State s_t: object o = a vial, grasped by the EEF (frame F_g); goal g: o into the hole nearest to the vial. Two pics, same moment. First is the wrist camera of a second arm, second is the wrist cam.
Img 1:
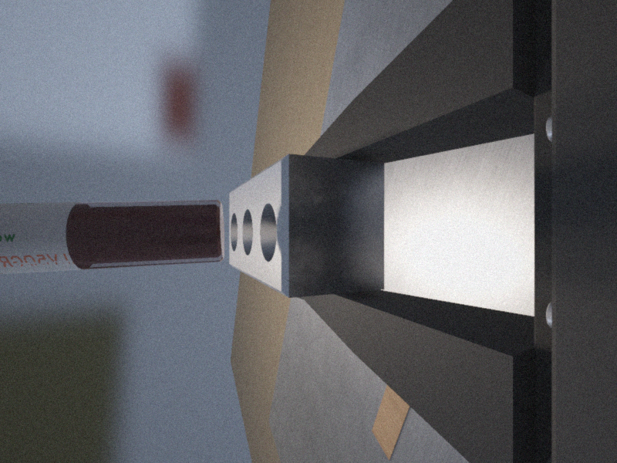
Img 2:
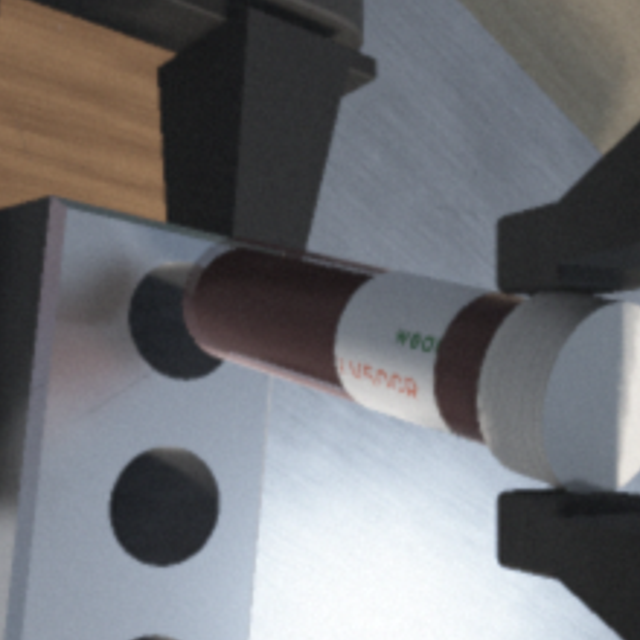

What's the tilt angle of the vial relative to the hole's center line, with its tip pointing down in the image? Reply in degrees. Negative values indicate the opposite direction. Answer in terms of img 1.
-2
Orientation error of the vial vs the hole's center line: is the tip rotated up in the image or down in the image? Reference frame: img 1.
Up
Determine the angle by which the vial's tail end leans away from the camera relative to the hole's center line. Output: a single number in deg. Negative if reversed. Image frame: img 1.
12
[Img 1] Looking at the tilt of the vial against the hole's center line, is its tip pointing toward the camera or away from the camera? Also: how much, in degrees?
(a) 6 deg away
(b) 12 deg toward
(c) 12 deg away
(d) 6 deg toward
b
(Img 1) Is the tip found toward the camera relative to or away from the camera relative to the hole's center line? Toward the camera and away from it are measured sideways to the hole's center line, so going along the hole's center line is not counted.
Toward
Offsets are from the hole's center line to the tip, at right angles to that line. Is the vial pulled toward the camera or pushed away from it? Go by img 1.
pulled
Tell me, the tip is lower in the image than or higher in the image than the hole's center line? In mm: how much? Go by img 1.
1 mm higher
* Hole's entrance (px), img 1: (267, 232)
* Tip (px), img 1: (222, 230)
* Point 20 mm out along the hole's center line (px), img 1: (210, 232)
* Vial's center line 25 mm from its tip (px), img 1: (142, 233)
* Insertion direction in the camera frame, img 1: [0.92, 0.00, 0.40]
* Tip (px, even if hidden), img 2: (234, 298)
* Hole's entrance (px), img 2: (184, 320)
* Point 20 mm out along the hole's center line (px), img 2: (247, 314)
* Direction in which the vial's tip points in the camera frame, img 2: [-0.74, -0.21, 0.63]
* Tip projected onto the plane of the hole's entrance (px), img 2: (183, 304)
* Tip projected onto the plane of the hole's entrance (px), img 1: (269, 230)
